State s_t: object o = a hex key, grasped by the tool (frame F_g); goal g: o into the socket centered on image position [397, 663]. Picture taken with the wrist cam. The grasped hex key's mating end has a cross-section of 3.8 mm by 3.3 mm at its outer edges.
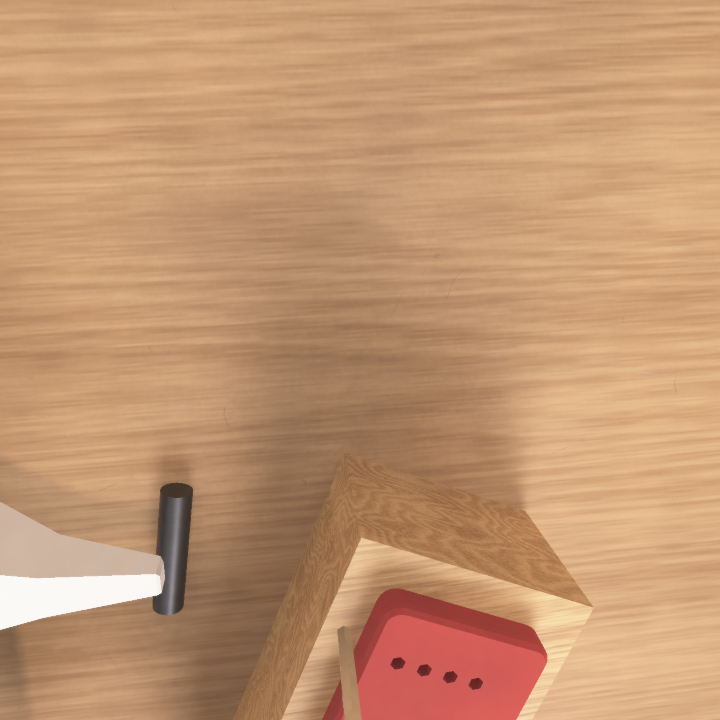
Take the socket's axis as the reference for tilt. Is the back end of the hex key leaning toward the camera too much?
Yes
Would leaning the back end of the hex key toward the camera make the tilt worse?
Yes
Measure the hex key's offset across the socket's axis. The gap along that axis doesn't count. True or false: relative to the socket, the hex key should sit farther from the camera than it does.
True
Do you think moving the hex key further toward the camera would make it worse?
Yes
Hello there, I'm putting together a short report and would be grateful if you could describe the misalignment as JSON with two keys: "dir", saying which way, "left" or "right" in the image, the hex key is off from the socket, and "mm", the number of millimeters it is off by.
{"dir": "left", "mm": 12.3}
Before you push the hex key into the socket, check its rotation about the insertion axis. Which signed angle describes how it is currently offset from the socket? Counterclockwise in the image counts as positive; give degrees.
+22°
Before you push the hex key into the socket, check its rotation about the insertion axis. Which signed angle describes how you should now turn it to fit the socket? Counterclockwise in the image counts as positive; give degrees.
-22°
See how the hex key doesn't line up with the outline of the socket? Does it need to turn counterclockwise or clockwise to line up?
clockwise
